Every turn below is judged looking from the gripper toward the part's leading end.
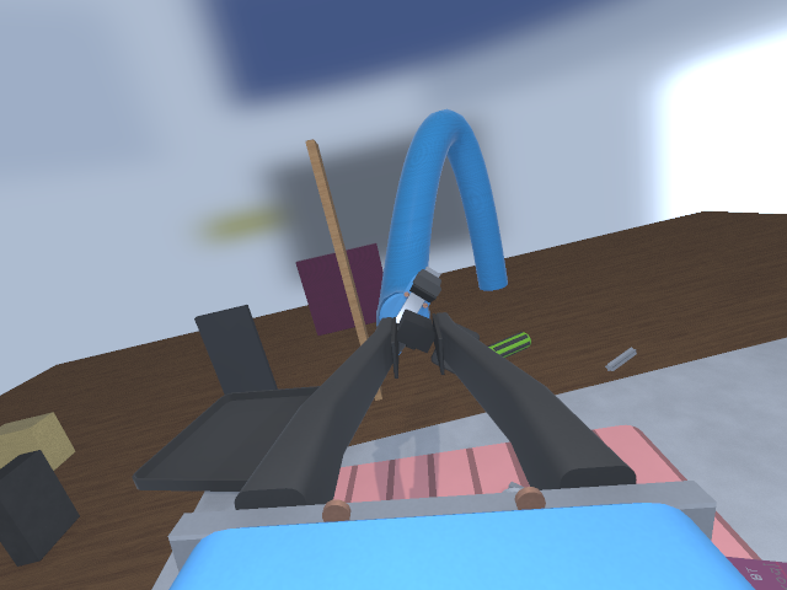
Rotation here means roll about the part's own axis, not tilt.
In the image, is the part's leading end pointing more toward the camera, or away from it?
Away
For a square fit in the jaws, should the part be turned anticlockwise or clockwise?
Anticlockwise
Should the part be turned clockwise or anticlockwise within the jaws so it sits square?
Anticlockwise
